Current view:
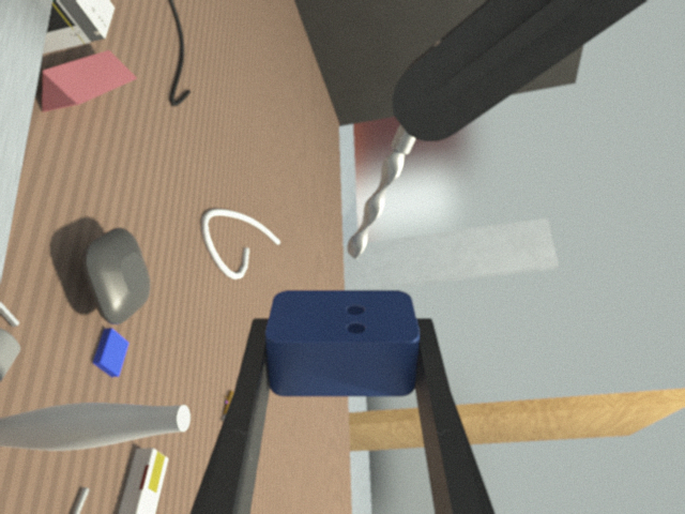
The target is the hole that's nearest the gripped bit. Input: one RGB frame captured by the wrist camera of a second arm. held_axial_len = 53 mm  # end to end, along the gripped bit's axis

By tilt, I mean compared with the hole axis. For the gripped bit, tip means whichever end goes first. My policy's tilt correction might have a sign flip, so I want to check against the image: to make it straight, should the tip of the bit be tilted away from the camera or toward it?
The tip should be tilted toward the camera.
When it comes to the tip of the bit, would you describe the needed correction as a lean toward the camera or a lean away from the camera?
Toward
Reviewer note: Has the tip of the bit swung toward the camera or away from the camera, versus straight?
The tip has swung 5° away from the camera.
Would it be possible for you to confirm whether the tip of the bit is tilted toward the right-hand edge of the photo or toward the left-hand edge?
It is tilted toward the left-hand edge.
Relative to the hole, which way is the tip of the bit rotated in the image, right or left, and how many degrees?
Left, 21 degrees
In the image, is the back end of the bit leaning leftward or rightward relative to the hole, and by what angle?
Rightward, 21°
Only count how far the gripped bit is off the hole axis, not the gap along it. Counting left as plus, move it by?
-1.0 mm
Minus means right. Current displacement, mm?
1.0 mm
